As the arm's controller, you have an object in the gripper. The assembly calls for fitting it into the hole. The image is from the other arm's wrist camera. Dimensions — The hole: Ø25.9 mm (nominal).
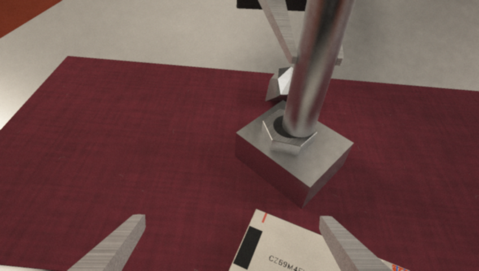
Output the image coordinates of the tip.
[298, 125]
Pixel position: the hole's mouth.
[289, 126]
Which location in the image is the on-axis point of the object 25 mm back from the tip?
[304, 100]
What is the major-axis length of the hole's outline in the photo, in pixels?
33
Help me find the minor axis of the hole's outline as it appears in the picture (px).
23
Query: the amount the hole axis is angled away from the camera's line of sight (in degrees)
47
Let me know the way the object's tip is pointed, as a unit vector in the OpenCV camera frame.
[-0.04, 0.69, 0.72]
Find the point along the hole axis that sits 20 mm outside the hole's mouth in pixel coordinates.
[294, 106]
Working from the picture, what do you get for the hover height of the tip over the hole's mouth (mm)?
1.7
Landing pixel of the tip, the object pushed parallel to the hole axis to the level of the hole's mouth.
[297, 127]
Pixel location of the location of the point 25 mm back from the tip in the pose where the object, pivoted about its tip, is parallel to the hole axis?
[305, 100]
